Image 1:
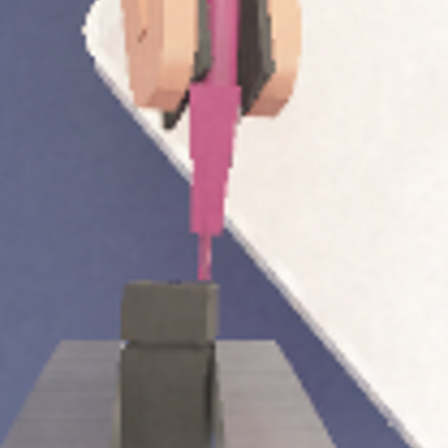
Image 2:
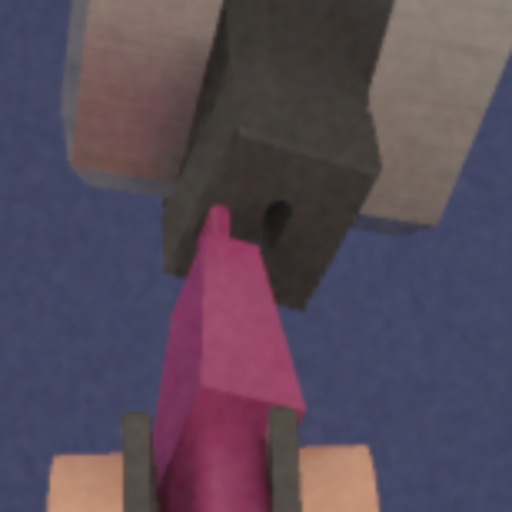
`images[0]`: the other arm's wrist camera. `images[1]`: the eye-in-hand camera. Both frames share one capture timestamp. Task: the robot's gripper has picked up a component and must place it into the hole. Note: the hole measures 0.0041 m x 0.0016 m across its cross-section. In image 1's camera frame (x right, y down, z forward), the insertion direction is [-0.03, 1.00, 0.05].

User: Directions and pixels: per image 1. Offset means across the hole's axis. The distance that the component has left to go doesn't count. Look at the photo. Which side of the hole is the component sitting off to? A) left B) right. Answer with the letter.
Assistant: B

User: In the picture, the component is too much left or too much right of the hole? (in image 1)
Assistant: Too much right

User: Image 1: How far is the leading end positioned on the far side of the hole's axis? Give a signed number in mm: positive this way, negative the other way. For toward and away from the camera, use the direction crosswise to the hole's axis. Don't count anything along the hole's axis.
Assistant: 1

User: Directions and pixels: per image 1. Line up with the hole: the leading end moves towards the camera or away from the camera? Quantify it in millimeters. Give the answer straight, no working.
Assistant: 1 mm towards

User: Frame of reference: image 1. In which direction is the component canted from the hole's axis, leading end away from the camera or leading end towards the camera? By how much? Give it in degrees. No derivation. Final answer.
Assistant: 1.1° away

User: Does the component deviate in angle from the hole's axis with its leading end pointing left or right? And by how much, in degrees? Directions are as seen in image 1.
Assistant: 2.3° left

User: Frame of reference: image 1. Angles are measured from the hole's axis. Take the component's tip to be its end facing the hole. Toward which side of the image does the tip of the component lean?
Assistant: Left

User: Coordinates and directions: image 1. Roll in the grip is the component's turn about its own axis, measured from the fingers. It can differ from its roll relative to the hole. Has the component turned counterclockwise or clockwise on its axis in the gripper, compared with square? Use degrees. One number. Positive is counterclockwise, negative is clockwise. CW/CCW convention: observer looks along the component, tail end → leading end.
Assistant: -19.7

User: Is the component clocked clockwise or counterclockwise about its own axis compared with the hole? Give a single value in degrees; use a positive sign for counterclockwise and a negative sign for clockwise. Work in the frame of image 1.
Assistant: 3.6
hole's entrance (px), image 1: (171, 283)
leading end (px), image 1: (203, 279)
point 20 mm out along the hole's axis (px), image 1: (176, 105)
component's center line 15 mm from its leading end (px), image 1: (212, 146)
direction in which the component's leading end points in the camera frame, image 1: [-0.07, 1.00, 0.07]
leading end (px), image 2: (212, 227)
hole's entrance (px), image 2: (271, 226)
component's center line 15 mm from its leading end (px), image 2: (216, 393)
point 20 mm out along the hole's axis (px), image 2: (298, 461)
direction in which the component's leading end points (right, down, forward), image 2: [0.01, -0.58, 0.82]
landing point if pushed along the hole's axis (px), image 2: (212, 222)
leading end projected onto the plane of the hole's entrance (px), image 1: (203, 284)

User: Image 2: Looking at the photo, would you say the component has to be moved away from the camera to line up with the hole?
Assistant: Yes
